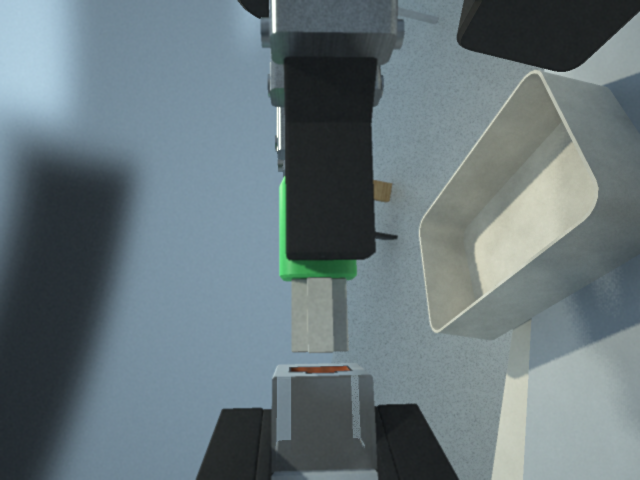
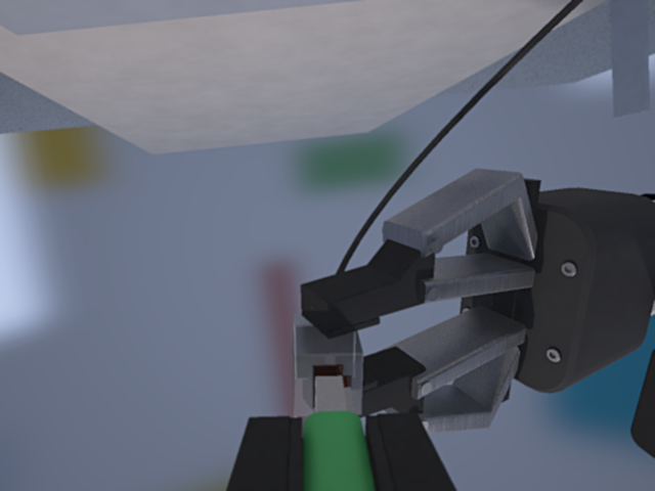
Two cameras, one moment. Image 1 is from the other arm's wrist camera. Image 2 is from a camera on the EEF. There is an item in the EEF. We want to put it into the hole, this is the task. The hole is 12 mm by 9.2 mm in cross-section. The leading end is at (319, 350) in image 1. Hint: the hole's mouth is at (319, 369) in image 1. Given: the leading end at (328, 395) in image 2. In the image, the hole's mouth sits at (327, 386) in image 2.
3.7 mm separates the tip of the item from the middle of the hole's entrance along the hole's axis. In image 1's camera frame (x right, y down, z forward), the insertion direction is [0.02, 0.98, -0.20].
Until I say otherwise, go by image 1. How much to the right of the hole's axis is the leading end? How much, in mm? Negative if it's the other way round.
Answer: 0.0
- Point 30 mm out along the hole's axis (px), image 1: (317, 229)
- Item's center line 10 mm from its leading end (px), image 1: (318, 302)
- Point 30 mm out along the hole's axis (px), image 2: (336, 487)
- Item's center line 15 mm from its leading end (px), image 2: (332, 441)
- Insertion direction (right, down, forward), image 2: [-0.03, -0.27, 0.96]
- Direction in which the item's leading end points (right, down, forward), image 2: [-0.03, -0.27, 0.96]
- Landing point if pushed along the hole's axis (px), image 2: (327, 386)
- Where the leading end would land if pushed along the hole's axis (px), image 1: (319, 369)
